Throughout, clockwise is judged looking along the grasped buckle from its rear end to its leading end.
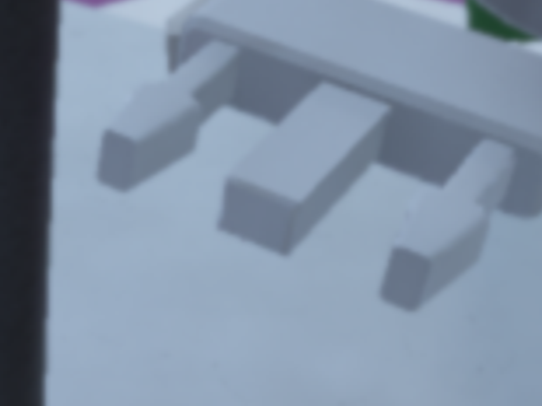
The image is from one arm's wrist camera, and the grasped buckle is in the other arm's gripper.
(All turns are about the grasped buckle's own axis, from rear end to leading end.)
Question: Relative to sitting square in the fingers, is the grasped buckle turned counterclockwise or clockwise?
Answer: Counterclockwise
